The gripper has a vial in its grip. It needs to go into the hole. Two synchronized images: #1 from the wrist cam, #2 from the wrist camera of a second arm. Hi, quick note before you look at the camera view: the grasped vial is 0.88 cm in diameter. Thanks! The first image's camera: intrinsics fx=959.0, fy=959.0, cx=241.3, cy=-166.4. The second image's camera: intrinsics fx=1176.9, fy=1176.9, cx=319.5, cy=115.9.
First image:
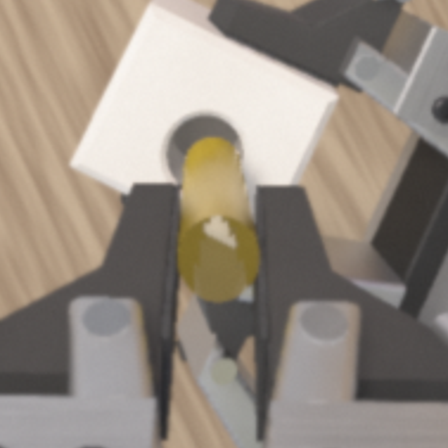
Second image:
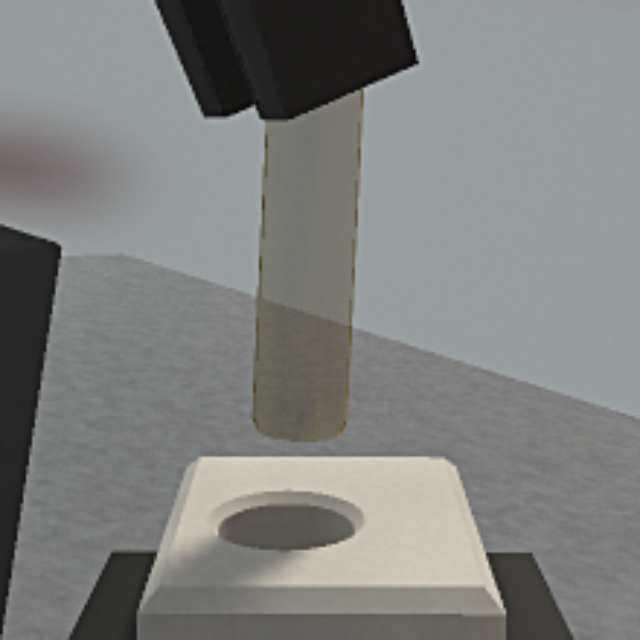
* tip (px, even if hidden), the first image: (212, 165)
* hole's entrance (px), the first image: (205, 155)
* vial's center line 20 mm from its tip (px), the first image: (214, 197)
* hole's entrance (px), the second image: (286, 518)
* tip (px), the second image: (299, 429)
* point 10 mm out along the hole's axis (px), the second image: (286, 411)
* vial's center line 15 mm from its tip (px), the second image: (307, 266)
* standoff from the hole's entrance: 8.6 mm
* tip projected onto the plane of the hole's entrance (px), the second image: (299, 521)
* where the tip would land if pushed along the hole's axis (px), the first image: (212, 151)
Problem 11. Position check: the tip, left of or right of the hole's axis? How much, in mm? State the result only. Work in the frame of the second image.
1.2 mm right
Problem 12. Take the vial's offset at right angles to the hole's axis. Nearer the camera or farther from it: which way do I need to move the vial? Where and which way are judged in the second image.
Farther from it.
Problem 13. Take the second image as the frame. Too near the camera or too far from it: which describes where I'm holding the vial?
Too near the camera.
